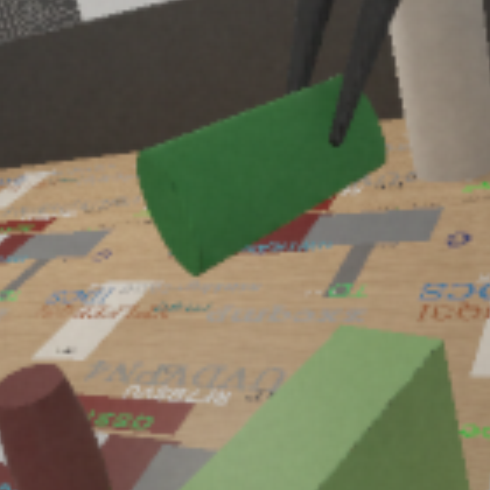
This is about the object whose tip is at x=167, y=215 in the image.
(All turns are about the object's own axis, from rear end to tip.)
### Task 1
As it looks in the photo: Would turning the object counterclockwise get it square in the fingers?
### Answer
No
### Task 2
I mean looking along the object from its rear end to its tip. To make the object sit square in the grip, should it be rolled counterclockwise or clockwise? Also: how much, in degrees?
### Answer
Counterclockwise, 19°
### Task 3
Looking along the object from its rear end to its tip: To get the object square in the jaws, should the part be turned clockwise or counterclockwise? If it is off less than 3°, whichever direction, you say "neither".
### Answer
Counterclockwise
